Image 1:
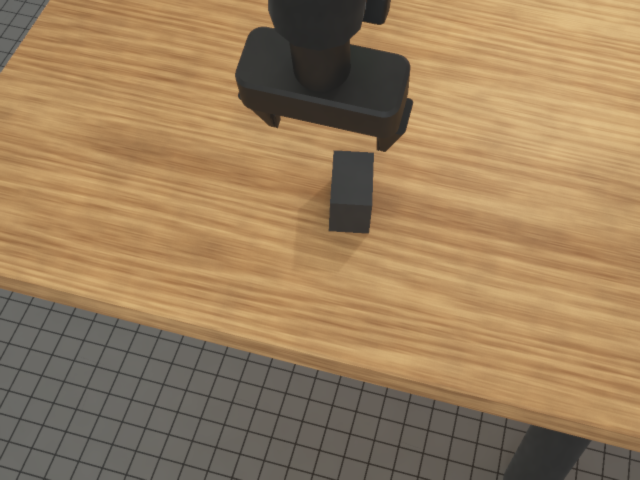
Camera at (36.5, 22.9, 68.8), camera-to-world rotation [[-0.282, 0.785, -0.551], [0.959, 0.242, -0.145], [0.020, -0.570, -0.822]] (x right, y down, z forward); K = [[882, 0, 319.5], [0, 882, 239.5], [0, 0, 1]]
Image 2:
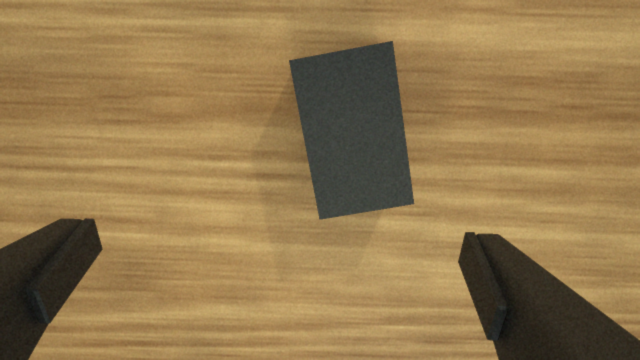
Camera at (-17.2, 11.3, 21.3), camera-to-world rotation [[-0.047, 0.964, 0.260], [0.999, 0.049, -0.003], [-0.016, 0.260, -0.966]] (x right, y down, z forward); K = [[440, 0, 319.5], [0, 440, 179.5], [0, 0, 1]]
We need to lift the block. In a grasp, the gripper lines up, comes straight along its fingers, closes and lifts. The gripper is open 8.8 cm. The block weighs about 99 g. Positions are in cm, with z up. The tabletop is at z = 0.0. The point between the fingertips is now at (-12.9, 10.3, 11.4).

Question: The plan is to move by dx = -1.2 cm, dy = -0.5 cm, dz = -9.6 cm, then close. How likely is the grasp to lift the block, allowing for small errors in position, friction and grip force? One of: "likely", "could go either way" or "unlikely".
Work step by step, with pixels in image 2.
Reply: Open fingertips: (192, 127) and (389, 134)
Their height above the table: 1.8 cm
Way in: a finger hits the block at (397, 174).
Answer: unlikely

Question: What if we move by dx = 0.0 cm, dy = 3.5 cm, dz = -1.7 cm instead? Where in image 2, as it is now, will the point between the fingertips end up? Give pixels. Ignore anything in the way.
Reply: (409, 222)

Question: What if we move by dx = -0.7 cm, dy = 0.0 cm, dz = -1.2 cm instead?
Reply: (284, 197)

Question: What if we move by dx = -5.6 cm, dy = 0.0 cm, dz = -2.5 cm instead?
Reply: (294, 6)
